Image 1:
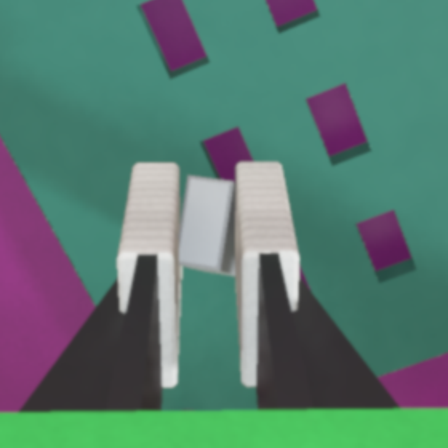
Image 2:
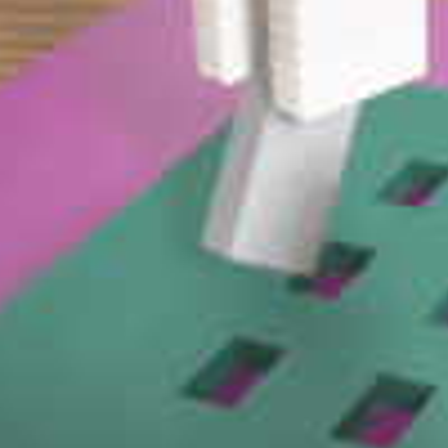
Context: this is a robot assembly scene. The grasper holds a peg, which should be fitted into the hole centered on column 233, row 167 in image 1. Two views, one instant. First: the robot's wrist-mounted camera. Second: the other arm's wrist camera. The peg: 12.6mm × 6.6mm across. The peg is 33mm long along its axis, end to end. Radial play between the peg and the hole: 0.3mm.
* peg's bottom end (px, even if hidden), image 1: (230, 238)
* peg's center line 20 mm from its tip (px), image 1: (215, 229)
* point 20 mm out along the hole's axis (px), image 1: (237, 217)
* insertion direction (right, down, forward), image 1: [0.00, -0.44, 0.90]
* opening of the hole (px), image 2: (331, 269)
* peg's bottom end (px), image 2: (255, 265)
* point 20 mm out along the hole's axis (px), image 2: (325, 126)
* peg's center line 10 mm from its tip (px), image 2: (277, 185)
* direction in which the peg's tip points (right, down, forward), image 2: [-0.26, 0.96, 0.04]
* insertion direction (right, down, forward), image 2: [0.06, 0.88, 0.48]
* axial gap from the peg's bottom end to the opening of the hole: 4.9 mm
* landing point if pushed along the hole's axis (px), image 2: (258, 299)
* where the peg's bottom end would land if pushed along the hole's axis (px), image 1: (229, 226)
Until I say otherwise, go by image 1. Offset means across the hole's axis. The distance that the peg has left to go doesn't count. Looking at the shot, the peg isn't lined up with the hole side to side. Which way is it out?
Left
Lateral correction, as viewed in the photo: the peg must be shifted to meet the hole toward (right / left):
Right
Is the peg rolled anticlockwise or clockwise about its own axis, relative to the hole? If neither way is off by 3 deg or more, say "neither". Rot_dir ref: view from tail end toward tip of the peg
clockwise
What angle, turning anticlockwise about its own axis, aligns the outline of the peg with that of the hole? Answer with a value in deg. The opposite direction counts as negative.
30
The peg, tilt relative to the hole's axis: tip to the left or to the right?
right
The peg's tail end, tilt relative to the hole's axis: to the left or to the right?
left
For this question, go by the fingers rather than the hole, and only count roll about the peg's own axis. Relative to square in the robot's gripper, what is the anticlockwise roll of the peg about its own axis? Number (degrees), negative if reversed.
-10
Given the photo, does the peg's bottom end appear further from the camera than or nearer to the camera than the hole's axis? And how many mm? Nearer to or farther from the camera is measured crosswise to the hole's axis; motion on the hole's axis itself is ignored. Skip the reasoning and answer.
further, 11.3 mm
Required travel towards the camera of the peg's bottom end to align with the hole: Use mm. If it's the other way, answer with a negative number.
11.3
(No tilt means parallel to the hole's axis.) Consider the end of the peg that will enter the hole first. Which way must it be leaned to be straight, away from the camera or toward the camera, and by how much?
Toward the camera, 31°
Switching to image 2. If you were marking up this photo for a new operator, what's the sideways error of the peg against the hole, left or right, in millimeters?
Left, 9.4 mm
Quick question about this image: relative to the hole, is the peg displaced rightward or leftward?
It's displaced leftward.
